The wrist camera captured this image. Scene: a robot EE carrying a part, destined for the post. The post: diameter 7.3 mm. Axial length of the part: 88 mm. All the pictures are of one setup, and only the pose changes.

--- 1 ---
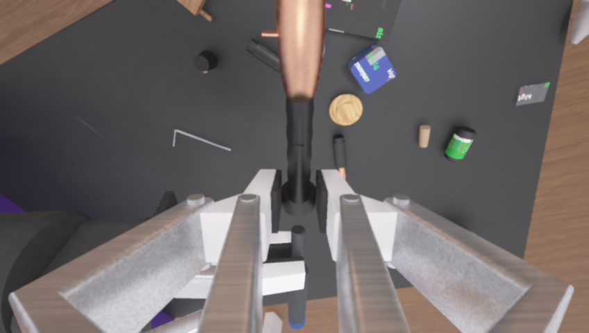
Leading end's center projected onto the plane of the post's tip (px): (298, 229)

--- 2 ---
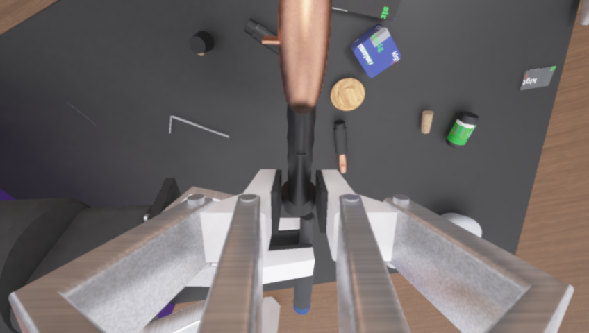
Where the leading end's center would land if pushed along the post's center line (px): (298, 215)

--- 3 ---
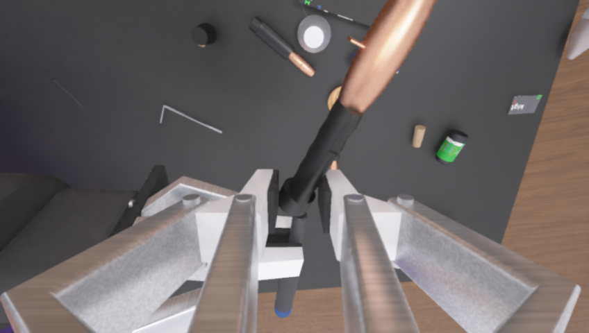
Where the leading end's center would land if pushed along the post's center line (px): (290, 213)

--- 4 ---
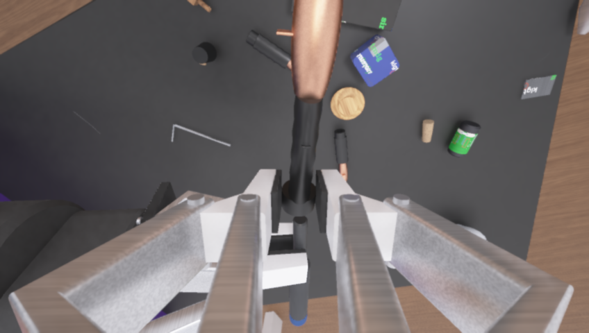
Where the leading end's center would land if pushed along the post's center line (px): (297, 217)

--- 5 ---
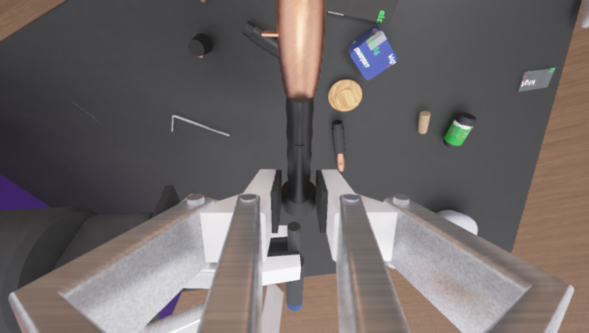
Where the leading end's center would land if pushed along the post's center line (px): (298, 230)

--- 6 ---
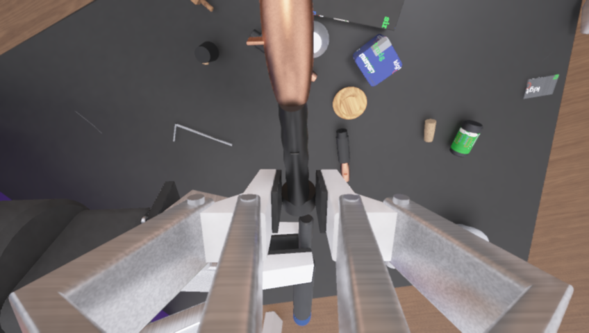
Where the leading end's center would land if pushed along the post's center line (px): (298, 215)

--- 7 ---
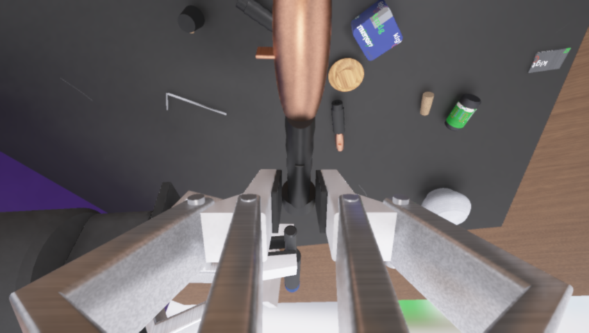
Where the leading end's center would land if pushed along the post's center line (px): (297, 226)
